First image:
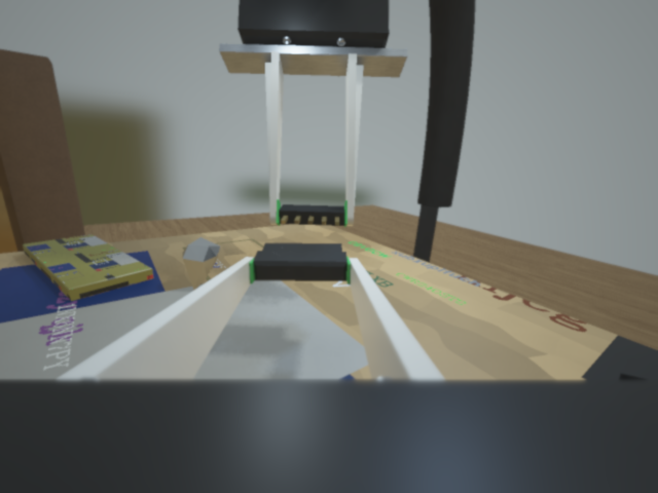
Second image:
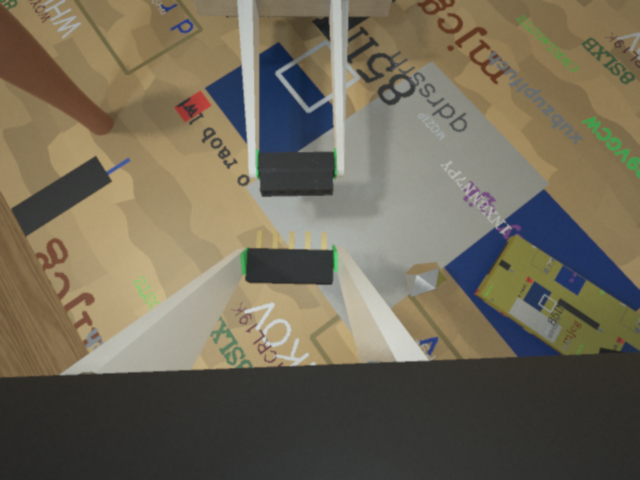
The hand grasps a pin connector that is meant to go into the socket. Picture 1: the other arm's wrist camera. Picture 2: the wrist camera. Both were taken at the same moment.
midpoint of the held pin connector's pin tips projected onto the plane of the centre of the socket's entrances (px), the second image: [292, 188]
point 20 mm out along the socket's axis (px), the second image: [297, 226]
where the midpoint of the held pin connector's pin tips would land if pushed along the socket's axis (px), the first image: [308, 240]
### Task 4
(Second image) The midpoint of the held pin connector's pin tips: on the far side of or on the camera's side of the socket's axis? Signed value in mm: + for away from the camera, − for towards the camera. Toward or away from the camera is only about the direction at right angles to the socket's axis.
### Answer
-5.3
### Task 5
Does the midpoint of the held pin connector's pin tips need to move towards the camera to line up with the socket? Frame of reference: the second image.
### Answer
no
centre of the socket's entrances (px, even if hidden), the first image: [303, 249]
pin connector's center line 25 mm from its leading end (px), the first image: [313, 211]
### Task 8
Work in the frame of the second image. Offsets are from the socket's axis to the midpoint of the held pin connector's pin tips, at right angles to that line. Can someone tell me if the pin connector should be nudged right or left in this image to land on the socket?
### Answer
It should be nudged right.
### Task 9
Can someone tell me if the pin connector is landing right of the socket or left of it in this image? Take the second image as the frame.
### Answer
It's landing left of it.
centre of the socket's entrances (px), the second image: [297, 192]
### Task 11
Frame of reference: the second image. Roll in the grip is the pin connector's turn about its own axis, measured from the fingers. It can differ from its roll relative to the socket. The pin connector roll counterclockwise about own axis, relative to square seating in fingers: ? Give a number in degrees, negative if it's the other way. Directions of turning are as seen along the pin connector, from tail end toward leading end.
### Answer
0
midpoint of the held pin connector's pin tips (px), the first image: [310, 222]
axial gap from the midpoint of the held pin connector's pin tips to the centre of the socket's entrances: 24.9 mm
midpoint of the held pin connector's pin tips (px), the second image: [292, 231]
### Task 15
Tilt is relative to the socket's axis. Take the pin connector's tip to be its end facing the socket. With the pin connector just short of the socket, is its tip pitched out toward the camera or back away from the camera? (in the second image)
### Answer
Out toward the camera
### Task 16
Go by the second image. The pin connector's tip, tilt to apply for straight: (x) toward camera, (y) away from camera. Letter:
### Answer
y
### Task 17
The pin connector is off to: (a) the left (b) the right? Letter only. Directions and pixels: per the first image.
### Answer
b
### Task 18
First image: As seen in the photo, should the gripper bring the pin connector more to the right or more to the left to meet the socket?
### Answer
It should bring it more to the left.
